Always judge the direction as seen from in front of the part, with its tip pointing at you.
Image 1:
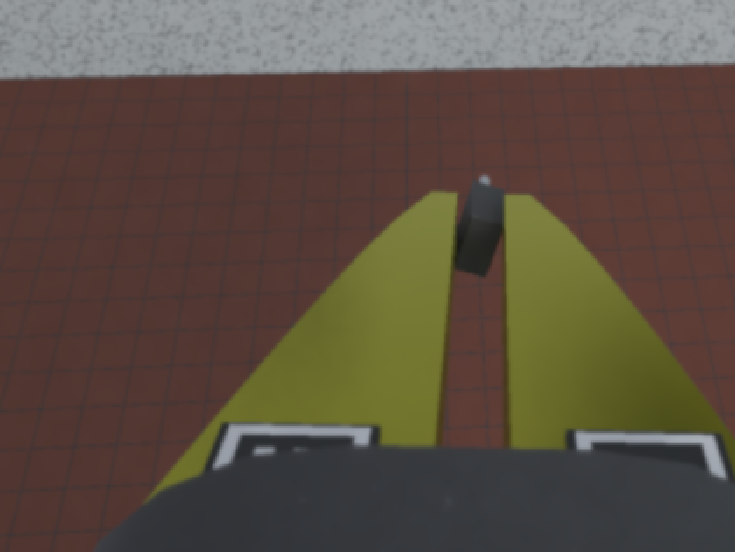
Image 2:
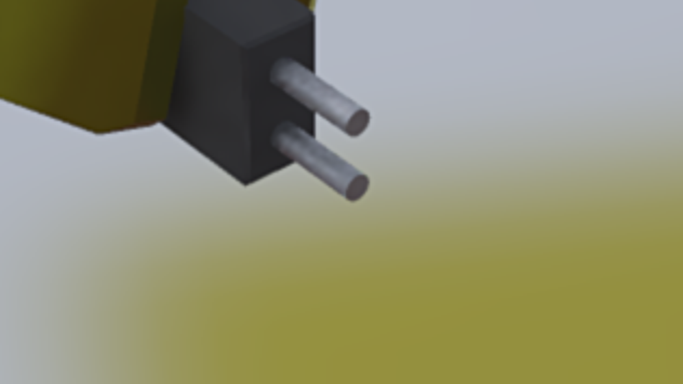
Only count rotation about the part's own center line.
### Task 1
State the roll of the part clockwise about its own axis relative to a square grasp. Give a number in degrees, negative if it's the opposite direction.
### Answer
-16
